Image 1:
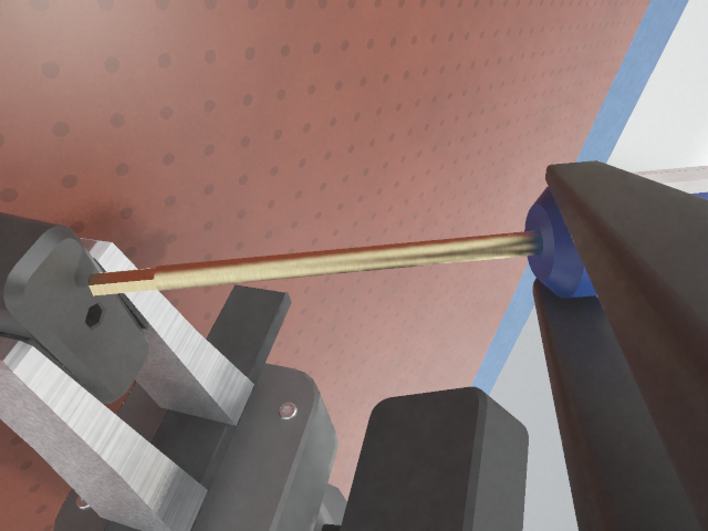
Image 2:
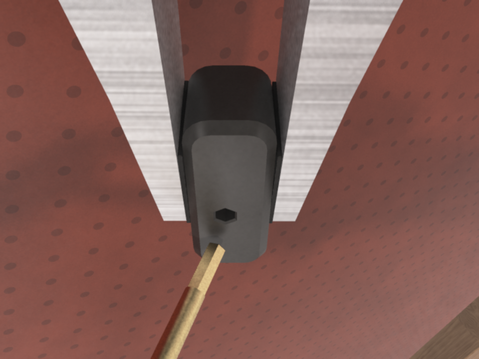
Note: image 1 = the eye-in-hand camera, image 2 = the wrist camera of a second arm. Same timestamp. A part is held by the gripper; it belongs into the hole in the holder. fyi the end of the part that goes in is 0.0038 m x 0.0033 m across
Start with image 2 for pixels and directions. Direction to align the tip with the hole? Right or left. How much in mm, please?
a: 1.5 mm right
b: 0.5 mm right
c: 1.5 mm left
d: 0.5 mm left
a
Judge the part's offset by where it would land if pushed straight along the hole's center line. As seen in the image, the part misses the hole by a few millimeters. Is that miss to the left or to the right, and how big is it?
To the left, 1.5 mm
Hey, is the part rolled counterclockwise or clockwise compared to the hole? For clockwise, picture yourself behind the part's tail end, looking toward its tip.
clockwise
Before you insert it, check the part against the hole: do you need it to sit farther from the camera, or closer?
Closer
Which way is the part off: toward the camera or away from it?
Away from the camera, 7.1 mm.
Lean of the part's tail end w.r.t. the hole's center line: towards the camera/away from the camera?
away
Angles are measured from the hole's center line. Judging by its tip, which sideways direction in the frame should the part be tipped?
Left
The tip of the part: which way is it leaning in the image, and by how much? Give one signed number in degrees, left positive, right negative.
-21°
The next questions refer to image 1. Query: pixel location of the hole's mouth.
(95, 315)
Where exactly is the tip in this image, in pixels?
(93, 284)
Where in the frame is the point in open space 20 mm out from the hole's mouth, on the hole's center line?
(206, 343)
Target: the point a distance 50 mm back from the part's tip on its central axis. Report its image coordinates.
(417, 253)
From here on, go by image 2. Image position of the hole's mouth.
(225, 216)
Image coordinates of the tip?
(216, 247)
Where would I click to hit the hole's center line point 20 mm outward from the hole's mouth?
(223, 321)
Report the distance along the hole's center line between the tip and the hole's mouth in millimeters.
2.0 mm
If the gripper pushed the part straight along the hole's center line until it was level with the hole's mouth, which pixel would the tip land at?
(216, 239)
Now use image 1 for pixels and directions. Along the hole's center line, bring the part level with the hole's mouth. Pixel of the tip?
(82, 281)
